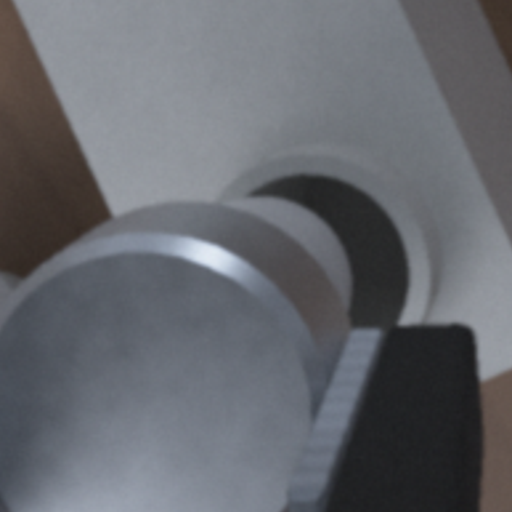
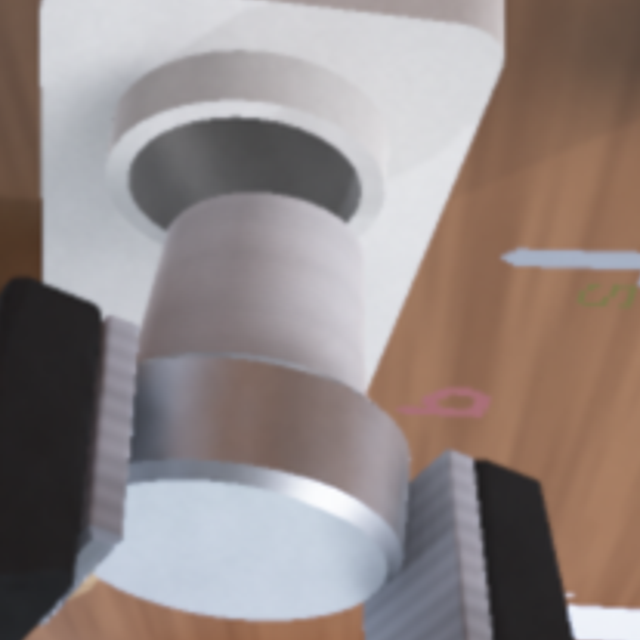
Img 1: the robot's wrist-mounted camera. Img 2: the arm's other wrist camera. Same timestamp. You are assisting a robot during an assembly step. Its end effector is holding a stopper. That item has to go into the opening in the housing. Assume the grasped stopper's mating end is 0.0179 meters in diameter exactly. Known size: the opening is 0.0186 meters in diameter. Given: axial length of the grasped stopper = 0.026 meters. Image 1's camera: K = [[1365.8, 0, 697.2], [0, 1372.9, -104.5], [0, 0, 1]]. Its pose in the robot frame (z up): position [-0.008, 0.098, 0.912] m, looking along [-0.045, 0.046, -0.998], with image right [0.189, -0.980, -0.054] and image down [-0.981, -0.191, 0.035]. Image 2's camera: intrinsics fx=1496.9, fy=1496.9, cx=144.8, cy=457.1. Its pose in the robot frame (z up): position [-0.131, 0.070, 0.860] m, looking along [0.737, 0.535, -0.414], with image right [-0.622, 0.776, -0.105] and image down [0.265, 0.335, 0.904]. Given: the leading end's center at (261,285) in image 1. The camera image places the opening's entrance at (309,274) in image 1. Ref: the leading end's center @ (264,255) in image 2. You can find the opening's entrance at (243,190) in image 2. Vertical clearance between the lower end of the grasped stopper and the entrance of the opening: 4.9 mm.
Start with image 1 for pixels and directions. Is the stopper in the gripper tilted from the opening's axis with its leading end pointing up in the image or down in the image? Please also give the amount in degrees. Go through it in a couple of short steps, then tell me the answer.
Leading end at (261,285)
20 mm back along its center line: (177,379)
If it were straight, that would be at (160,372)
The difference has a component of 6.9 px down in the image
At about 13.49 px/mm, that's 6.9 / 13.49 = 0.5 mm
Its tail end leans asin(0.5 / 20) = 1° that way, so its leading end points up in the image
Final answer: 1° up
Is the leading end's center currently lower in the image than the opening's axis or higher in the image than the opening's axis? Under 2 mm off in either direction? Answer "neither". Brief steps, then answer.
Leading end at (261,285), opening at (309,274)
Gap along the axis ≈ 4.9 mm
Pushed straight in, it lands at (281,268)
Its miss has a component of 5.7 px up in the image
Scale that way ≈ 10.85 px/mm
Offset = 5.7 / 10.85 = 0.5 mm
Final answer: neither
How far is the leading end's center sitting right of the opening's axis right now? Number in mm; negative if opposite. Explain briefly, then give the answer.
Leading end at (261,285), opening at (309,274)
Gap along the axis ≈ 4.9 mm
Pushed straight in, it lands at (281,268)
Its miss has a component of 28.2 px left
Scale that way ≈ 10.72 px/mm
Offset = 28.2 / 10.72 = 2.6 mm
Final answer: -2.6
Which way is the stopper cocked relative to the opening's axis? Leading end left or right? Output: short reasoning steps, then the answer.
Leading end at (261,285)
20 mm back along its center line: (177,379)
If it were straight, that would be at (160,372)
The difference has a component of 16.4 px right
At about 13.29 px/mm, that's 16.4 / 13.29 = 1.2 mm
Its tail end leans asin(1.2 / 20) = 3° that way, so its leading end points left
Final answer: left
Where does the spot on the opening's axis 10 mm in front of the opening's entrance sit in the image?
(269,311)
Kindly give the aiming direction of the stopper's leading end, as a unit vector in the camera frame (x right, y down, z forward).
[-0.01, -0.06, 1.00]
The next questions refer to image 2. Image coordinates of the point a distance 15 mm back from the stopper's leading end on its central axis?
(241,420)
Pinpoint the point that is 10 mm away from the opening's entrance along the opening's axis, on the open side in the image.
(233,298)
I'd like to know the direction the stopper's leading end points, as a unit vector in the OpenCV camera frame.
[0.15, -0.88, 0.46]
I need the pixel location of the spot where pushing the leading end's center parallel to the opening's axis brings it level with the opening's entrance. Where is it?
(268,204)
